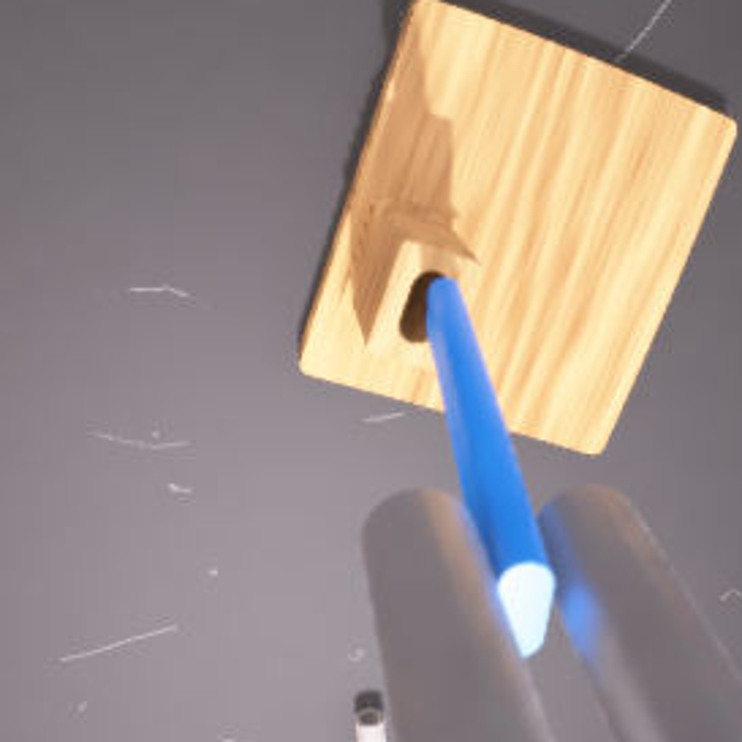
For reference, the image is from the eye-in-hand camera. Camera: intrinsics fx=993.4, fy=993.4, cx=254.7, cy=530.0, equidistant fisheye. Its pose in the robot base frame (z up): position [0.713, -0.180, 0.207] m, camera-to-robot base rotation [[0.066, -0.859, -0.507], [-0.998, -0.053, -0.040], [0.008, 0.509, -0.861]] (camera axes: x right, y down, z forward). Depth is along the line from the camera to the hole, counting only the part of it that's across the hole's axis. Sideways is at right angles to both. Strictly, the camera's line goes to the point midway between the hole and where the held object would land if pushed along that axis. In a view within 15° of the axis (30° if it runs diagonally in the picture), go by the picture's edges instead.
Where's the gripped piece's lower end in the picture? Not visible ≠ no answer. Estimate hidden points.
[443, 311]

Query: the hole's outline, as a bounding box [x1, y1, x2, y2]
[398, 270, 450, 344]

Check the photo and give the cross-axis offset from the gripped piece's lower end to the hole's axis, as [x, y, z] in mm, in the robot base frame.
[-0.5, 3.0, 0.0]

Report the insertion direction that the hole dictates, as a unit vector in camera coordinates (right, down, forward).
[-0.01, -0.51, 0.86]

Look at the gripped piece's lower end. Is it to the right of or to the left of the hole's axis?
Right

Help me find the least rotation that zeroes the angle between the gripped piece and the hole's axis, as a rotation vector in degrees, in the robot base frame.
[4, 4, 0]

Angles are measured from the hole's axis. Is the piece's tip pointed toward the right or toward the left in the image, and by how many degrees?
Toward the right, 5°

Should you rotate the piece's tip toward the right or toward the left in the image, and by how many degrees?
Toward the left, 5°

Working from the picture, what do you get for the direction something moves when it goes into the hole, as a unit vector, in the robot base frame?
[0.00, 0.00, -1.00]

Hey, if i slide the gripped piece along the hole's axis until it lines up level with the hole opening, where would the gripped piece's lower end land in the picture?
[440, 306]

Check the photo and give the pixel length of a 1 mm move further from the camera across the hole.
5.2

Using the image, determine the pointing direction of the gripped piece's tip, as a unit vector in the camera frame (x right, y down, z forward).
[0.06, -0.57, 0.82]

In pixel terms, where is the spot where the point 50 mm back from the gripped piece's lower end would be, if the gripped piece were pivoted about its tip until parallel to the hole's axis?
[510, 428]

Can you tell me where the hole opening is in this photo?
[424, 307]

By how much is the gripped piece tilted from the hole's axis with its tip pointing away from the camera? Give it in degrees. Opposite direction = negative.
-1

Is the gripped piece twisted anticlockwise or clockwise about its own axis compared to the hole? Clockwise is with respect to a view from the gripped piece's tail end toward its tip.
Anticlockwise

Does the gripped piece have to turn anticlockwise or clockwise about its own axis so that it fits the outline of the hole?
Clockwise

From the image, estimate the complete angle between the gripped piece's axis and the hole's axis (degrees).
6°
